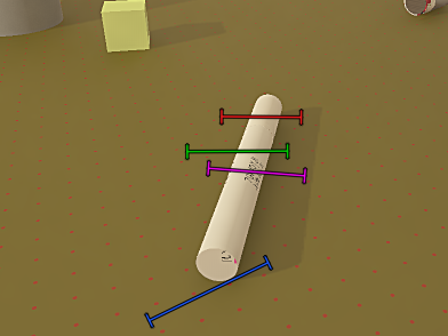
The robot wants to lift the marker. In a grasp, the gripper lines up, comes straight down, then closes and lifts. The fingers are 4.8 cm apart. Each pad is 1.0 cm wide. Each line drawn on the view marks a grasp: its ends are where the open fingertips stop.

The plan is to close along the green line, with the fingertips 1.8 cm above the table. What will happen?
The fingers miss it, and close on air.
